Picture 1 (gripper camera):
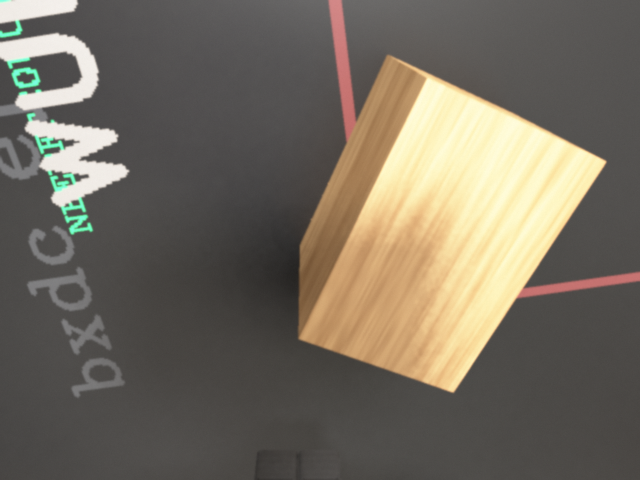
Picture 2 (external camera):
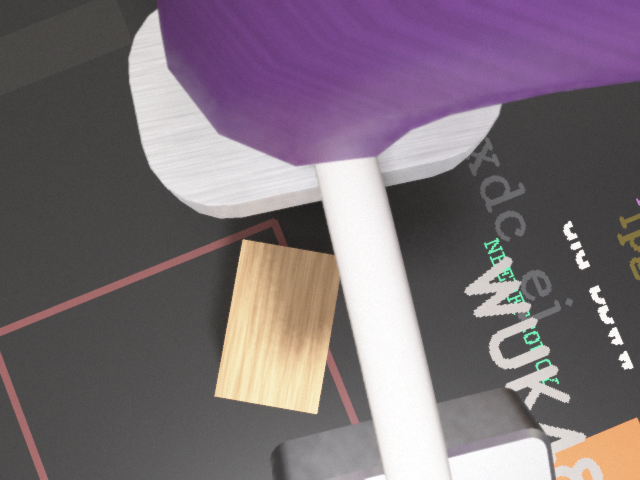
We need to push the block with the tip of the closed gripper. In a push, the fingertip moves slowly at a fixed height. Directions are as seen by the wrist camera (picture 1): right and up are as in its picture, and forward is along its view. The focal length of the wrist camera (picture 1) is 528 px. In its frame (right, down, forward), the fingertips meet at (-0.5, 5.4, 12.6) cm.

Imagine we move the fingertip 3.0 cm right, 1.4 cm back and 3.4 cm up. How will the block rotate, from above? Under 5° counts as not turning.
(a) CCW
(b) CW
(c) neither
a
